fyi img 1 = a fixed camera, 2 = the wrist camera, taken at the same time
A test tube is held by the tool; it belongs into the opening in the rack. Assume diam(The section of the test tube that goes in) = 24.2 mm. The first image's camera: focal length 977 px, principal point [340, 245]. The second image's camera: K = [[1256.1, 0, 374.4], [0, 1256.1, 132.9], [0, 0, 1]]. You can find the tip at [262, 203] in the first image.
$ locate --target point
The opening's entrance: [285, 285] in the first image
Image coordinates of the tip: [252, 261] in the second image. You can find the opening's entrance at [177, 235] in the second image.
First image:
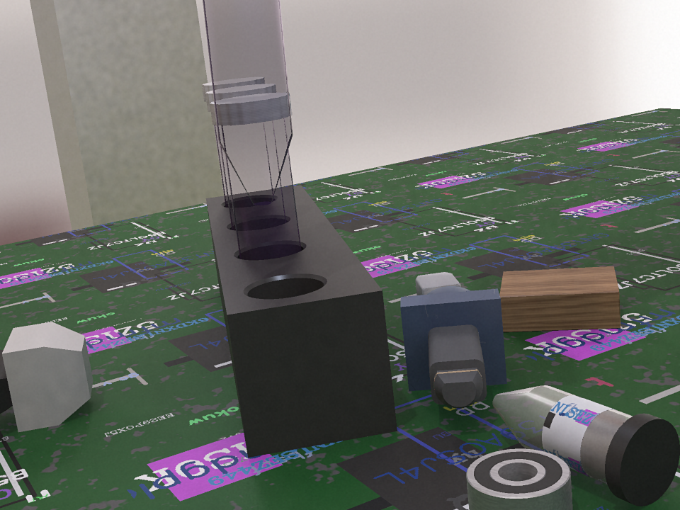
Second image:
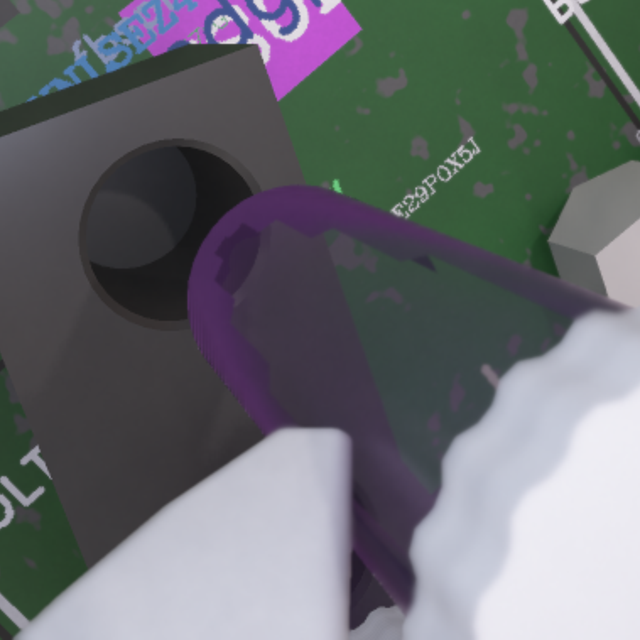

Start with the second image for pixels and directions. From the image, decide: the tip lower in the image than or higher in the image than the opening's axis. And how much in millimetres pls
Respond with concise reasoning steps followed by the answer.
Tip at [252, 261], opening at [177, 235]
Gap along the axis ≈ 28.9 mm
Pushed straight in, it lands at [202, 229]
Its miss has a component of 4.4 px up in the image
Scale that way ≈ 6.74 px/mm
Offset = 4.4 / 6.74 = 0.7 mm
So: Higher, 0.7 mm
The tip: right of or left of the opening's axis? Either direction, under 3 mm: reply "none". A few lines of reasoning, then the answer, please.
Tip at [252, 261], opening at [177, 235]
Gap along the axis ≈ 28.9 mm
Pushed straight in, it lands at [202, 229]
Its miss has a component of 25.9 px right
Scale that way ≈ 6.73 px/mm
Offset = 25.9 / 6.73 = 3.8 mm
So: Right
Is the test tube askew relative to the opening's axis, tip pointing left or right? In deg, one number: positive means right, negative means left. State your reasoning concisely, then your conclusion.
Tip at [252, 261]
50 mm back along its center line: [378, 354]
If it were straight, that would be at [394, 352]
The difference has a component of 16.0 px left
At about 10.6 px/mm, that's 16.0 / 10.6 = 1.5 mm
Its tail end leans asin(1.5 / 50) = 2° that way, so its tip points right
So: +2
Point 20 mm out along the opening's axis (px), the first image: [277, 228]
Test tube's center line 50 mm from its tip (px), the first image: [246, 49]
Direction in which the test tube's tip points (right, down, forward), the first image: [0.08, 0.97, 0.25]
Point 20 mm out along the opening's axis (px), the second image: [207, 256]
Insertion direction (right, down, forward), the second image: [-0.34, -0.07, 0.94]
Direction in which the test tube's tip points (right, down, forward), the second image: [-0.32, -0.07, 0.95]
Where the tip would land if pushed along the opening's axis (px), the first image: [273, 287]
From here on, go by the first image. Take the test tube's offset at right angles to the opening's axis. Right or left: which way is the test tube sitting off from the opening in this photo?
left
